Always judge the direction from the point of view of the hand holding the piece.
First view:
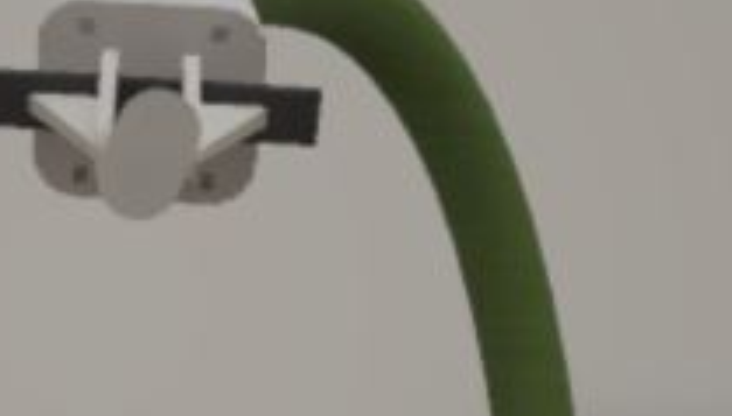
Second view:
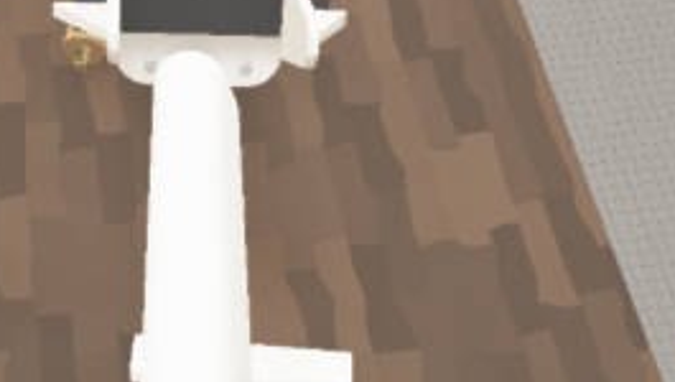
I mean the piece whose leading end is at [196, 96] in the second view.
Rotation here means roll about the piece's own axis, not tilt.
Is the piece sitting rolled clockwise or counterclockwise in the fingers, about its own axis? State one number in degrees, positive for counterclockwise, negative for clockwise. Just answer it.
19

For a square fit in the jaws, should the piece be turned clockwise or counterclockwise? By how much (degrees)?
19 degrees clockwise
